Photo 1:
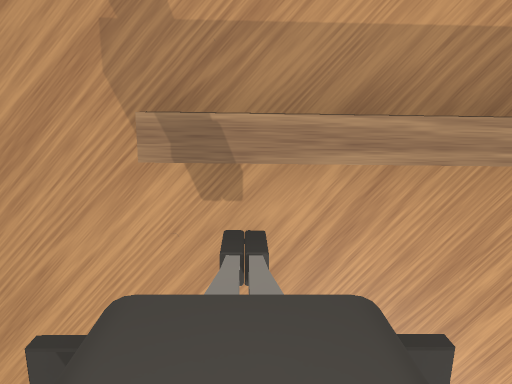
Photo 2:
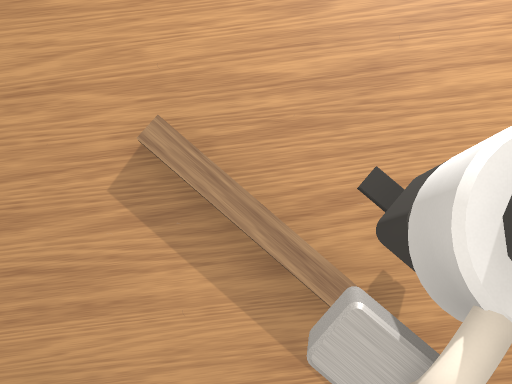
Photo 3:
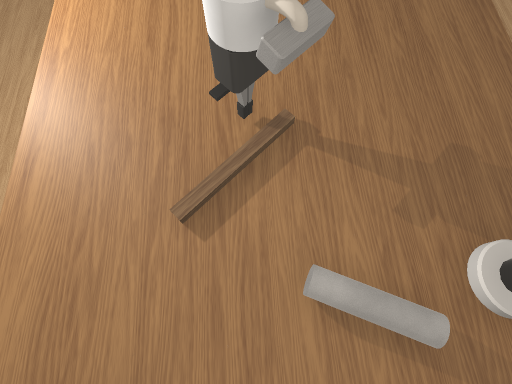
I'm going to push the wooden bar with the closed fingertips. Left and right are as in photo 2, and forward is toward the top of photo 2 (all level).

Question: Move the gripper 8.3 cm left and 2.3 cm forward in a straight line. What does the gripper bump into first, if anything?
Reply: The wooden bar
